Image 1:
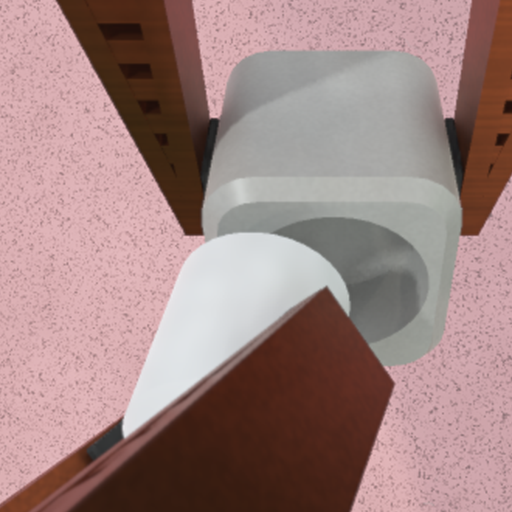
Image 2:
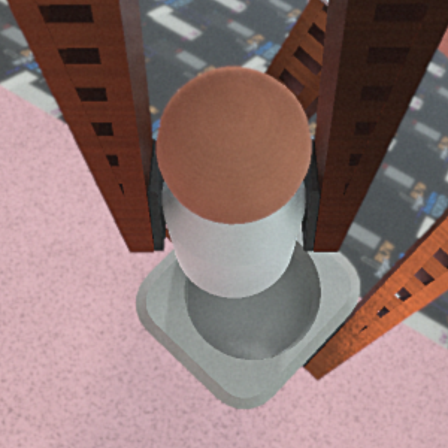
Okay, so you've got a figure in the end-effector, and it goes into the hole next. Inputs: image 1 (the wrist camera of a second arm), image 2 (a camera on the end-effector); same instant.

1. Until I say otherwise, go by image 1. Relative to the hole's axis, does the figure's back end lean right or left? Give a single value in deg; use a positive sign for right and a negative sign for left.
-6
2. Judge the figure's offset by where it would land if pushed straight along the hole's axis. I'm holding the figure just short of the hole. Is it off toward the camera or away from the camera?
It's off toward the camera.
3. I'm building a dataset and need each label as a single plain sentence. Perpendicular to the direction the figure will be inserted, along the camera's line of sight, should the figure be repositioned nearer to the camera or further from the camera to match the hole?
It should be repositioned further from the camera.
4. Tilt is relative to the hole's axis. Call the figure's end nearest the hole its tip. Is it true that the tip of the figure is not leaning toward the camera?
Yes
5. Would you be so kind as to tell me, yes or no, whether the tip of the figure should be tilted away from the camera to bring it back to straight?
No
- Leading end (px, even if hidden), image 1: x=264, y=297
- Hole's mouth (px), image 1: x=333, y=288
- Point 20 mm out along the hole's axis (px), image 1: x=333, y=400
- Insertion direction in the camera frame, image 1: [0.00, -0.70, 0.71]
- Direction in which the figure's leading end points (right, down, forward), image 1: [0.10, -0.65, 0.75]
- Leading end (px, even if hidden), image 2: x=233, y=240
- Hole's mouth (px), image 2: x=252, y=291
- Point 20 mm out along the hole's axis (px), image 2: x=259, y=279
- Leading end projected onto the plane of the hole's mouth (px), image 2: x=233, y=244
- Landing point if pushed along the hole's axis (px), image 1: x=266, y=268
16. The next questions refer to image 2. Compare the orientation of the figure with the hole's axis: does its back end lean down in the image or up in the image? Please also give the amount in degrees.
7° up
